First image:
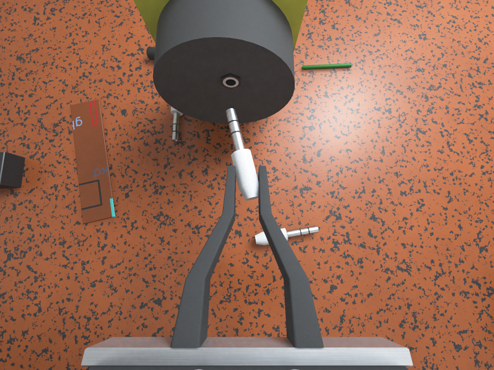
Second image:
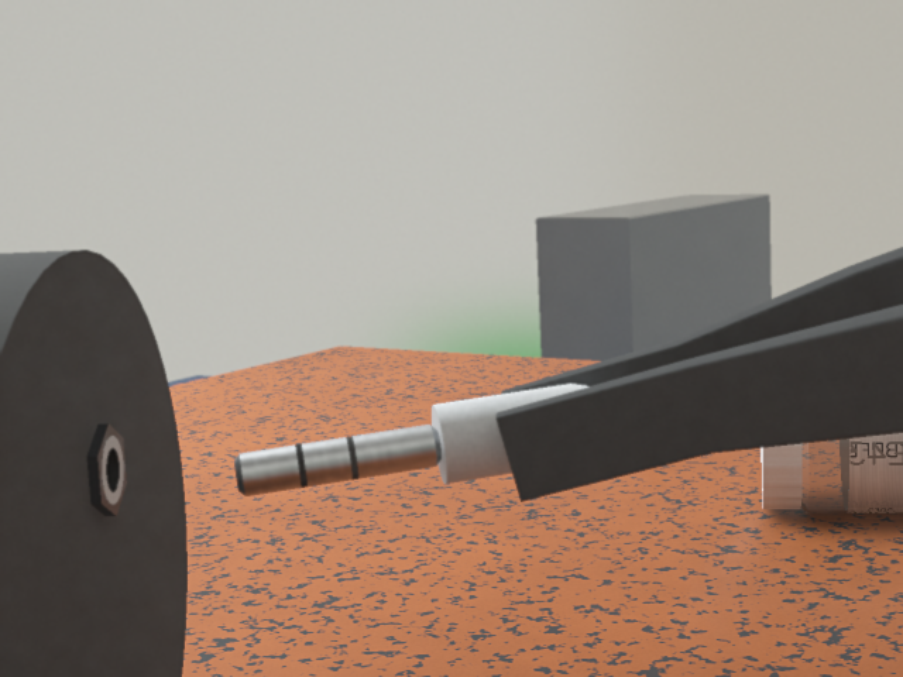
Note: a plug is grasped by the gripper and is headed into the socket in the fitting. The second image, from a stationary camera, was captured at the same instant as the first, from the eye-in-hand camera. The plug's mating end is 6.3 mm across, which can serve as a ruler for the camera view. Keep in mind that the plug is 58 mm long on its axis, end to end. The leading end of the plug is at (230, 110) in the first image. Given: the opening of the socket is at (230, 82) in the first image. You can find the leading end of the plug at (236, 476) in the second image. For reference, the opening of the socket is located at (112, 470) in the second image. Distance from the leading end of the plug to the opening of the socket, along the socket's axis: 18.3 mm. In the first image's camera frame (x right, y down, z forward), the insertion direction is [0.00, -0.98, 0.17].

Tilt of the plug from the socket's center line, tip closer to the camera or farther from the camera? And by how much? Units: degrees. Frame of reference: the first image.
6° farther
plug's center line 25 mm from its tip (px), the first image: (239, 145)
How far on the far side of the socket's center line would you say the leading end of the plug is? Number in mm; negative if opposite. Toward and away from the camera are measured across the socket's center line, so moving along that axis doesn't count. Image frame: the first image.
1.4
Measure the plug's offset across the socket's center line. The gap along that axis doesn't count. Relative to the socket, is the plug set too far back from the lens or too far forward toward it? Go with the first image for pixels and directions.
Too far back from the lens, 1.4 mm.
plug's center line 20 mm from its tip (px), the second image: (372, 454)
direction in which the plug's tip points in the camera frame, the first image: [-0.23, -0.94, 0.24]
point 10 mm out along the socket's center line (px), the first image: (230, 96)
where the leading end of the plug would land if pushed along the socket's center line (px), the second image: (113, 479)
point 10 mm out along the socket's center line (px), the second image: (179, 468)
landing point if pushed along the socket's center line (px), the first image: (230, 83)
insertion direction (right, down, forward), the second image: [-1.00, 0.04, 0.08]
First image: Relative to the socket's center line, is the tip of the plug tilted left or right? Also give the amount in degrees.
13° left
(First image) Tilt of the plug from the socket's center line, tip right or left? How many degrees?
13° left
